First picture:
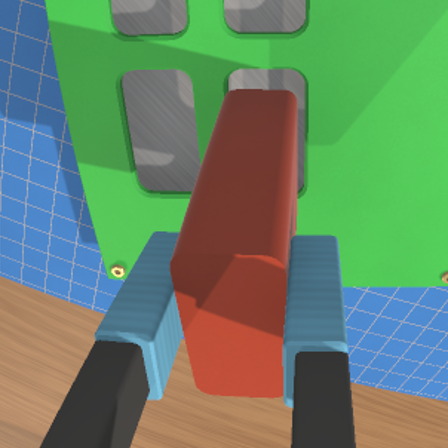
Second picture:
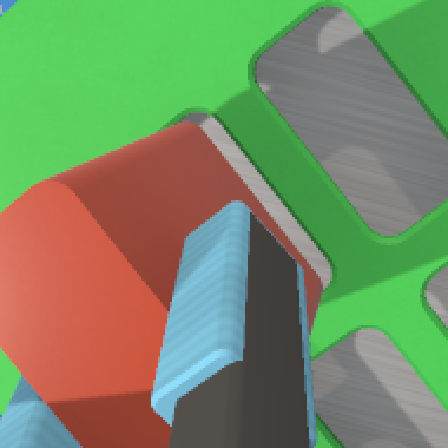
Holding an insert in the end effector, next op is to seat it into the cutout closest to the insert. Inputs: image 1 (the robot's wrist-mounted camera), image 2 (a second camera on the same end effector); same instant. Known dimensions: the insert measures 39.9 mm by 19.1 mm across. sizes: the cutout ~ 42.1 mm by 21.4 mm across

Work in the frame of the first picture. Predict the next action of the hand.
It's lined up and straight, so slide it straight in.
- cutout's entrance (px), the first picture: (267, 138)
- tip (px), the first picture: (262, 156)
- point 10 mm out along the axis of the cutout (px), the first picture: (264, 156)
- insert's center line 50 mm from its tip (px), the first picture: (241, 287)
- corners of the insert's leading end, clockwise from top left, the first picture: (222, 89), (297, 89), (297, 216), (232, 214)
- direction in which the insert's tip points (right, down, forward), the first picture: [0.01, -0.54, 0.84]
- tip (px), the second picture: (219, 235)
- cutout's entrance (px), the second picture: (227, 225)
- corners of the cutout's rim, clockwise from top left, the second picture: (116, 171), (201, 101), (341, 280), (253, 343)
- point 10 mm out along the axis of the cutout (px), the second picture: (216, 237)
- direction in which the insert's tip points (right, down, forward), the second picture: [0.15, -0.16, 0.98]
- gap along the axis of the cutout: 10 mm
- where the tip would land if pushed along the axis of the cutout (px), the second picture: (230, 223)
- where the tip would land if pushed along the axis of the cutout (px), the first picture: (265, 138)
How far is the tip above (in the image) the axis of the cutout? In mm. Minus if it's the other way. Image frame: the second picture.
0
